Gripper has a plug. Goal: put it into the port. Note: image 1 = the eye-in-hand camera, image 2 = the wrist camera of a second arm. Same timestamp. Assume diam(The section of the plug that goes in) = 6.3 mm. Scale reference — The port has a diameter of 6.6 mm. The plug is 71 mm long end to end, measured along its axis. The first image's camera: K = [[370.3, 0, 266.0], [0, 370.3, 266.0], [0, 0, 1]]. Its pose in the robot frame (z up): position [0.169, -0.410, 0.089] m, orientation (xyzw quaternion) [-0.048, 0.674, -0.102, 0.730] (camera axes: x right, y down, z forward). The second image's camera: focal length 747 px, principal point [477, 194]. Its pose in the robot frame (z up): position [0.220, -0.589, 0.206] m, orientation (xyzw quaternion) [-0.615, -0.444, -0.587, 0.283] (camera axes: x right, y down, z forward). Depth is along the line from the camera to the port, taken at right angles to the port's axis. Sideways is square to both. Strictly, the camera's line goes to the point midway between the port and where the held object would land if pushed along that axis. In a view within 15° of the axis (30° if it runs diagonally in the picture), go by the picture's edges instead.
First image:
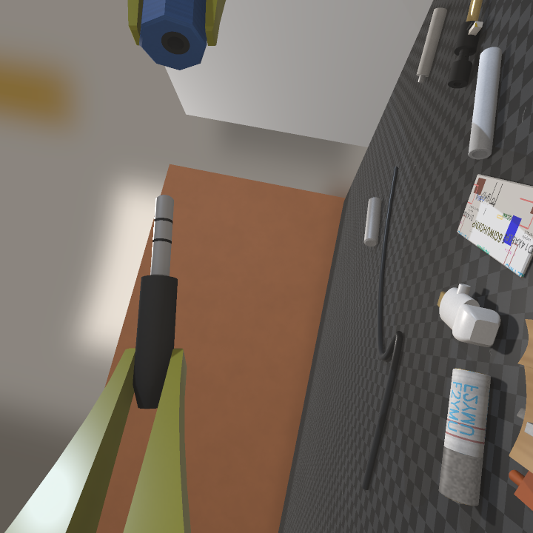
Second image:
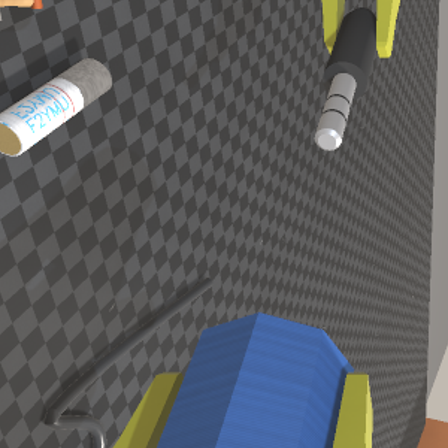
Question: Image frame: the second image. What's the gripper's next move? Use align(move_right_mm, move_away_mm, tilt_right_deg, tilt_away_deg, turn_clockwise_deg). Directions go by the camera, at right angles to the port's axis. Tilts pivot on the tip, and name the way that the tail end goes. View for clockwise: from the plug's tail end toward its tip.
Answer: align(0.0, 0.0, 0, 0, 0)
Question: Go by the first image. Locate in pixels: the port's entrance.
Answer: [175, 43]
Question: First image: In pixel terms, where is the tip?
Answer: [165, 197]
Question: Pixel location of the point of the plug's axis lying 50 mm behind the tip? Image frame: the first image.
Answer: [155, 338]
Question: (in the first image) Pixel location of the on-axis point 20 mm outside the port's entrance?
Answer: [172, 85]
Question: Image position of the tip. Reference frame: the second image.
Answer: [327, 141]
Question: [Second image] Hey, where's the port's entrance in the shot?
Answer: [263, 357]
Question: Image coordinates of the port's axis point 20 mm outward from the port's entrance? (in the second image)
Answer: [287, 276]
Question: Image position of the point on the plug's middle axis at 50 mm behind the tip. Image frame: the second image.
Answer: [354, 49]
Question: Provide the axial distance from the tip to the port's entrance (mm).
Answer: 67.0 mm
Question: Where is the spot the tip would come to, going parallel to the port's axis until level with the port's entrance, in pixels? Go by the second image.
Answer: [263, 357]
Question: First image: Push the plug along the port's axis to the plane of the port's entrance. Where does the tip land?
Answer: [175, 43]
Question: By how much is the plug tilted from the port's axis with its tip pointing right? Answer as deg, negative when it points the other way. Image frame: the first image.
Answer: 0
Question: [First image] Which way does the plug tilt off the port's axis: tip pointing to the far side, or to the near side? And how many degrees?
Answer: 0 degrees
